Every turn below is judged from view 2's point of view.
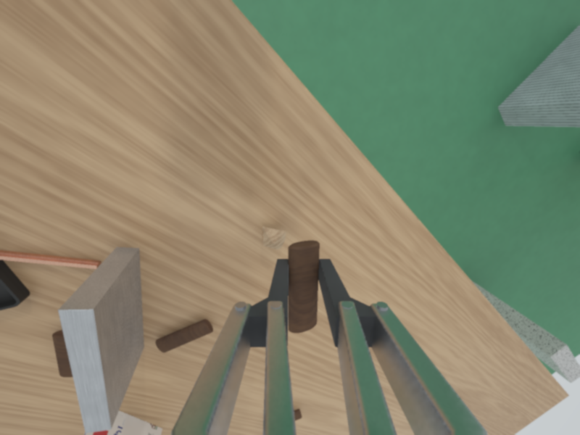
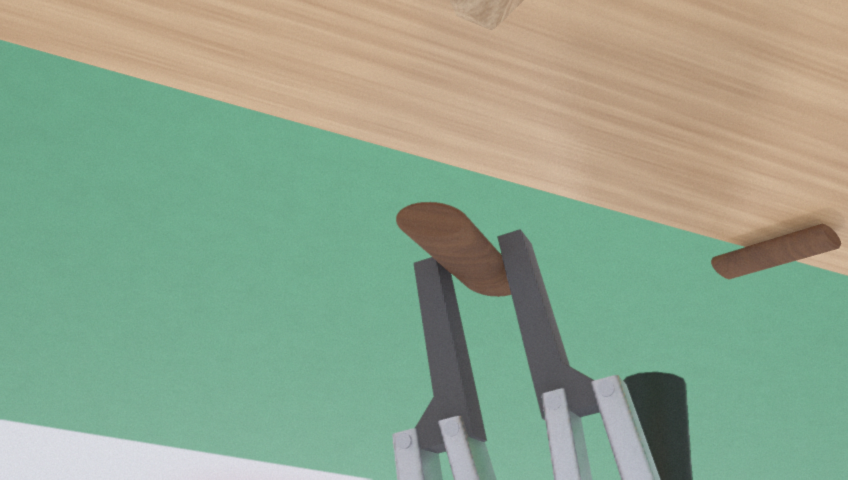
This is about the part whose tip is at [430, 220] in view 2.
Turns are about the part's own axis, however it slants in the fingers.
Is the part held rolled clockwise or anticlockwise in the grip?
Clockwise
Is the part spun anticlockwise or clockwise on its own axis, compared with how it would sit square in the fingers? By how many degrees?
Clockwise, 26.3°
